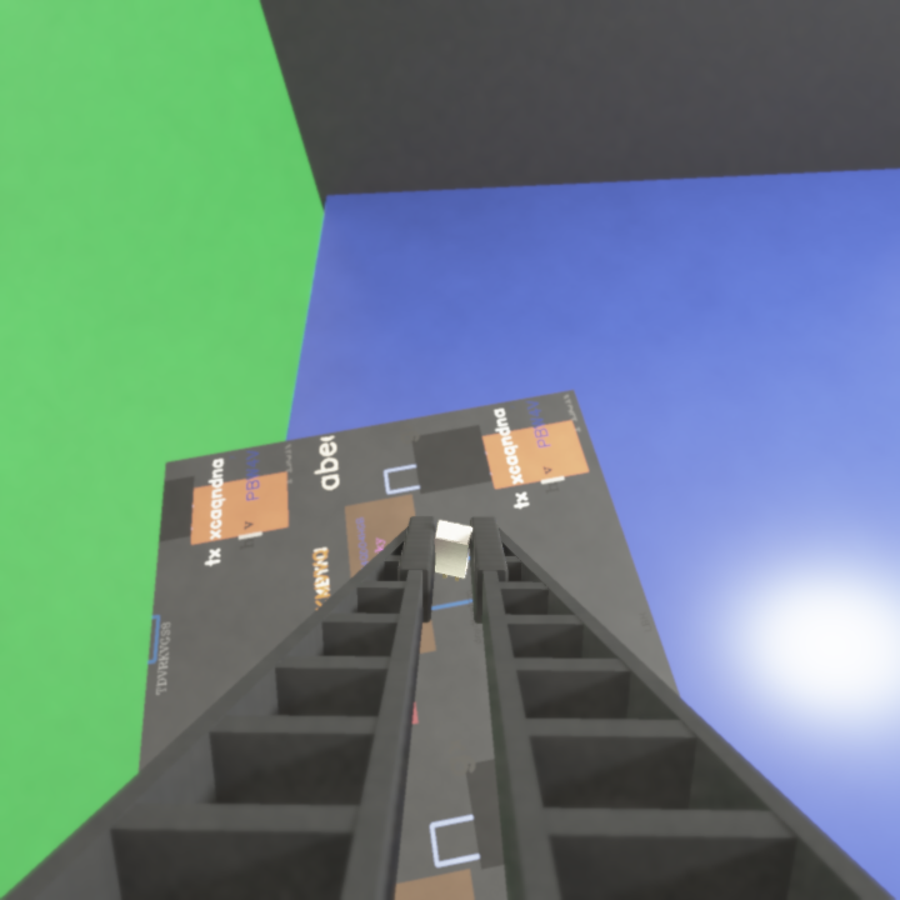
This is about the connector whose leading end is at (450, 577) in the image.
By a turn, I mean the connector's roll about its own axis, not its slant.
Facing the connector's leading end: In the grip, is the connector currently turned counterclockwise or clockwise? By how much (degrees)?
12 degrees counterclockwise
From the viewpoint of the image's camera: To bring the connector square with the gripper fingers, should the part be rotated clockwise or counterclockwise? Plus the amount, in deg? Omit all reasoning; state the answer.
12 degrees counterclockwise
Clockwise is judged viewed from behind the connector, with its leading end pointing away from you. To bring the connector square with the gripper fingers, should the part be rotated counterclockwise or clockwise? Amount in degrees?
12 degrees counterclockwise
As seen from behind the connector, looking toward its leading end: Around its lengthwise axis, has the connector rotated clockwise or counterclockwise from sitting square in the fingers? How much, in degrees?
12 degrees clockwise
